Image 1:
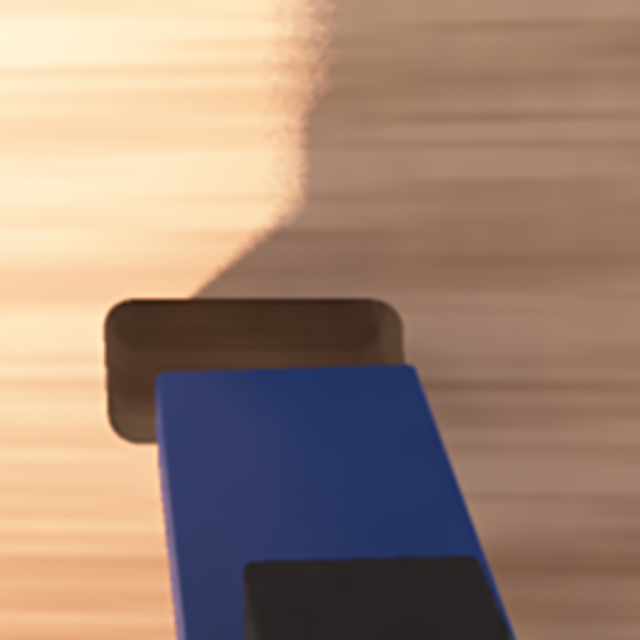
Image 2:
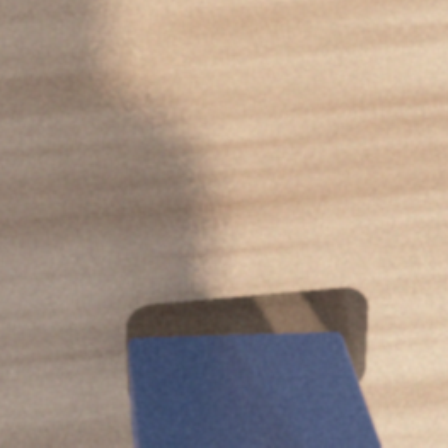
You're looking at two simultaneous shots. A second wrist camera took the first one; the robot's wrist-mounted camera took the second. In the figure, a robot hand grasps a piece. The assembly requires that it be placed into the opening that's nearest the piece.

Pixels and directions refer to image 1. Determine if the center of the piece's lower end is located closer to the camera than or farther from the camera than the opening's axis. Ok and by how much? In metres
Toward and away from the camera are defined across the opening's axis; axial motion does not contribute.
0.0010 m farther
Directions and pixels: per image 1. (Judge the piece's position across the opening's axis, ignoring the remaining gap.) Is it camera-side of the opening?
No.
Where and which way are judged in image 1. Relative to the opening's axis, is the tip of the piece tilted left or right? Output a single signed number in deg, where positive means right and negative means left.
-4
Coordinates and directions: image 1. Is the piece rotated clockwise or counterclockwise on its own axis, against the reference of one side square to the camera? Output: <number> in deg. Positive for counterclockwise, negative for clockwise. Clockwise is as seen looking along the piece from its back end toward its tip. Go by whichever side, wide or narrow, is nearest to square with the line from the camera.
-11
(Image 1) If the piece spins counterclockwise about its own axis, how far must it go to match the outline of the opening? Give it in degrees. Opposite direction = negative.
0
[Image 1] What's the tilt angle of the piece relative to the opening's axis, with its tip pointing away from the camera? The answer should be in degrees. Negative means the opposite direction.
-5
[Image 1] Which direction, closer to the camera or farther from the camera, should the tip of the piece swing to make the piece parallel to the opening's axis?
Farther
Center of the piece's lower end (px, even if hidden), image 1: (284, 411)
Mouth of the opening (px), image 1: (253, 372)
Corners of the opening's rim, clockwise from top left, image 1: (101, 298), (403, 298), (405, 448), (108, 444)
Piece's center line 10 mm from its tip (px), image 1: (311, 529)
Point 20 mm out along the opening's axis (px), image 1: (277, 590)
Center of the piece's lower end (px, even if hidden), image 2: (234, 370)
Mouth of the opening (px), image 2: (247, 349)
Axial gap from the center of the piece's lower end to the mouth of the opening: 0.0030 m
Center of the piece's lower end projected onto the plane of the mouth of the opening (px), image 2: (225, 343)
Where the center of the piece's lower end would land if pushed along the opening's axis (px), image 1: (280, 384)
